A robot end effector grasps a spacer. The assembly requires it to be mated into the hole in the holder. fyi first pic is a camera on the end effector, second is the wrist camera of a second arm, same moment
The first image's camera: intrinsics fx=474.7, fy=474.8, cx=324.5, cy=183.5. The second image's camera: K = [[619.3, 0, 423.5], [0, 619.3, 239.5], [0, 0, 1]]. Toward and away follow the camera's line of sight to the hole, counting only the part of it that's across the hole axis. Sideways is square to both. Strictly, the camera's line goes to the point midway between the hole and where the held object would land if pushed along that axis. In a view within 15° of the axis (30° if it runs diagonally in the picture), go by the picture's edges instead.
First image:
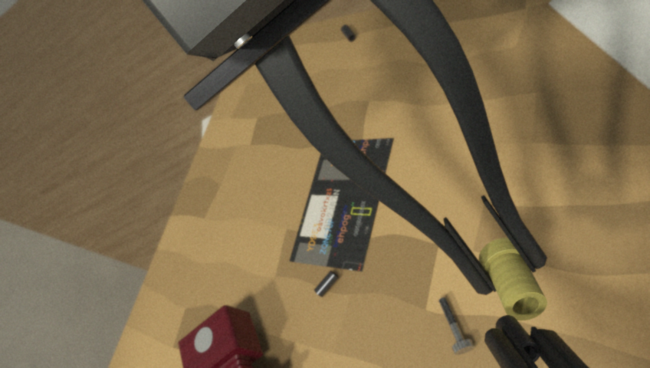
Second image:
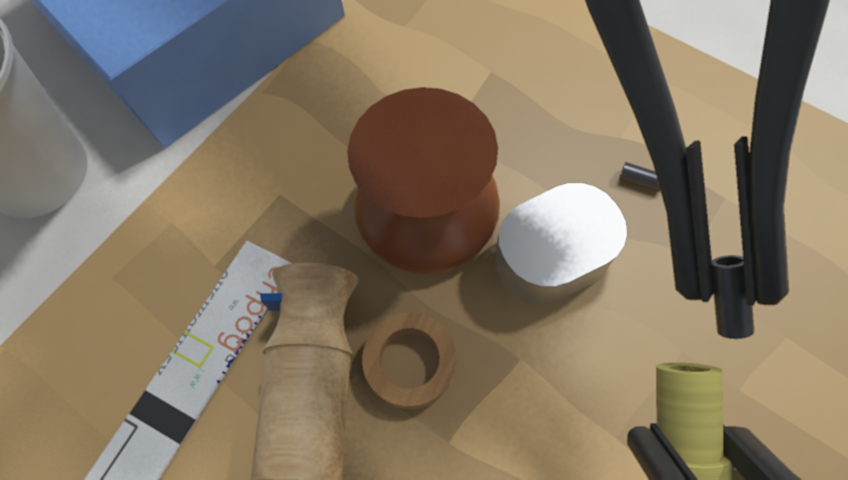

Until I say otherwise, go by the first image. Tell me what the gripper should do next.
Swing the spacer's back end 9.3° left and 19.2° away from the camera, pivoting on its leading end. Shift the spacer 7.5 mm right and 5.7 mm away from the camera. Then guide it straight in.
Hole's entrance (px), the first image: [526, 306]
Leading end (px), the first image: [506, 325]
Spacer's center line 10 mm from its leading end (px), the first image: [520, 343]
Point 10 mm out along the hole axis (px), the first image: [538, 332]
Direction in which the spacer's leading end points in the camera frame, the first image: [0.00, -0.20, 0.98]
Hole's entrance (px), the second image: [688, 368]
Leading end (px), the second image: [735, 331]
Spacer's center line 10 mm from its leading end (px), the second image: [731, 284]
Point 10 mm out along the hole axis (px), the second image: [688, 319]
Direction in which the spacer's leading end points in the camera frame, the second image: [0.22, 0.94, 0.27]
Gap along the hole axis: 8.5 mm
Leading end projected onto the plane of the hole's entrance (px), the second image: [735, 374]
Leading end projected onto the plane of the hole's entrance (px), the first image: [497, 303]
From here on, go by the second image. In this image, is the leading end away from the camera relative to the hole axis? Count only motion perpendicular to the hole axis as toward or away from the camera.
No
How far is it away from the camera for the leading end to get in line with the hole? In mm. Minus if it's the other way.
3.6
